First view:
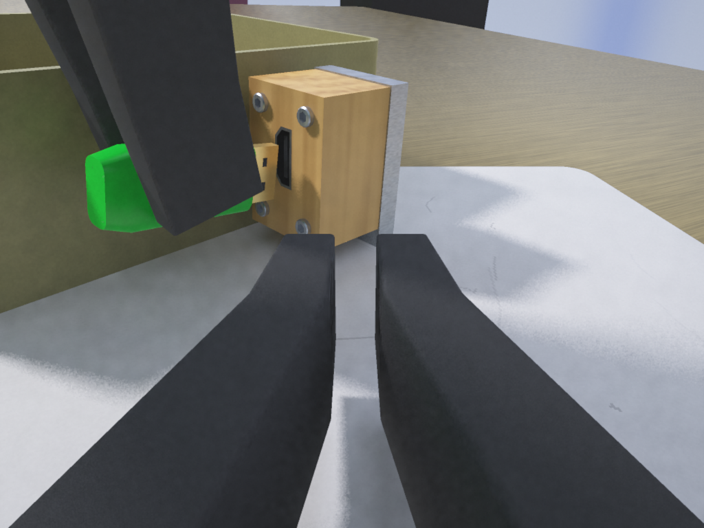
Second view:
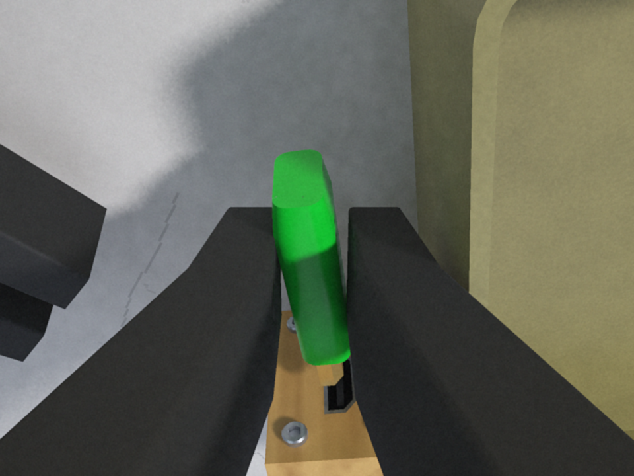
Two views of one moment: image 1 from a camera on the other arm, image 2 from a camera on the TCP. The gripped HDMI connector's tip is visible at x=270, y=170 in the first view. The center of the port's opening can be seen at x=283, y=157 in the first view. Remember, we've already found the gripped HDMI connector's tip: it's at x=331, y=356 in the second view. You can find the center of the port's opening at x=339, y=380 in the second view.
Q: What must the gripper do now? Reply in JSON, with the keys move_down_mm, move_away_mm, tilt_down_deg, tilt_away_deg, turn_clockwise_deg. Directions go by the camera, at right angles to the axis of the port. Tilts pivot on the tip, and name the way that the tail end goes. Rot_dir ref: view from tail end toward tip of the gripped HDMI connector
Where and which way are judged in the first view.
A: {"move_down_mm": -2.4, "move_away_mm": 0.2, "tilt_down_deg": 5, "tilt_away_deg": 4, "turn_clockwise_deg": 0}

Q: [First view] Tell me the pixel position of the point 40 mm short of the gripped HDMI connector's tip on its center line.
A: x=121, y=189

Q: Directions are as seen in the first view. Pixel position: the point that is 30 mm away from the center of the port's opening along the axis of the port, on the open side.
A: x=180, y=182

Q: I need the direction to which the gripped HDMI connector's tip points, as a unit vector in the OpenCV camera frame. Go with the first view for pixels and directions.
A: [0.65, -0.22, 0.73]

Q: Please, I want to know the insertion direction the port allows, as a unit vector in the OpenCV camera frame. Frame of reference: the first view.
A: [0.69, -0.31, 0.66]

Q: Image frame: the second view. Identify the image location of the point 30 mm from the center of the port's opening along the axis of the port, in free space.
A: x=326, y=266

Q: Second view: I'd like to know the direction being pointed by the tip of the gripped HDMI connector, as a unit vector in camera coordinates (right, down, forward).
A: [0.13, 0.73, 0.67]

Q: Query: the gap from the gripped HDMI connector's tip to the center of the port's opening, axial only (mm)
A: 5.1 mm

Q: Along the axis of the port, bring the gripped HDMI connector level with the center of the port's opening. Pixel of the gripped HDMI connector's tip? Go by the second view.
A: x=333, y=373

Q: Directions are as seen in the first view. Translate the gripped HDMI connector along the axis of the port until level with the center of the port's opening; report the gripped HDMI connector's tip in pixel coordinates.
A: x=286, y=166

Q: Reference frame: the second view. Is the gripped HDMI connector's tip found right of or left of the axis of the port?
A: left
